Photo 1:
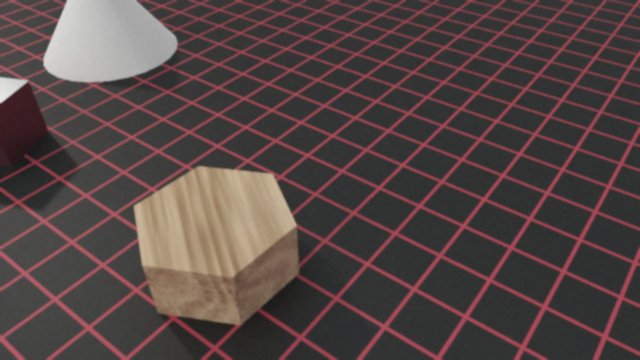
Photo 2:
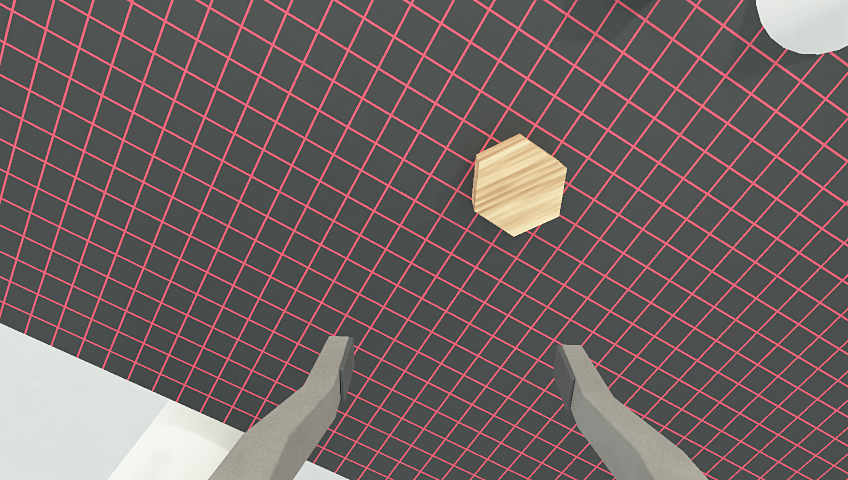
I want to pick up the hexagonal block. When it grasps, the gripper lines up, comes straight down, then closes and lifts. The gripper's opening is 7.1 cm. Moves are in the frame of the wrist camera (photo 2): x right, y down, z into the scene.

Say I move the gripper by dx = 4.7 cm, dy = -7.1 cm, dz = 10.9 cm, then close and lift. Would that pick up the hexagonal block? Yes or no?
Yes

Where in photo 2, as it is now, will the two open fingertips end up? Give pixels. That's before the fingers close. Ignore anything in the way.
[462, 185] and [584, 189]

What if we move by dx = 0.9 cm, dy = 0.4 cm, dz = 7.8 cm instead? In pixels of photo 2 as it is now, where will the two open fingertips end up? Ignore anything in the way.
[393, 323] and [531, 328]

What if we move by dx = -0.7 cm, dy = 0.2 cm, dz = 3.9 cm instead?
[351, 334] and [513, 340]

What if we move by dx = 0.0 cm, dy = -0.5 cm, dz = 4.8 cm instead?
[369, 316] and [526, 322]

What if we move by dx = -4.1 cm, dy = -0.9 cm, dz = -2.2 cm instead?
[212, 339] and [441, 347]
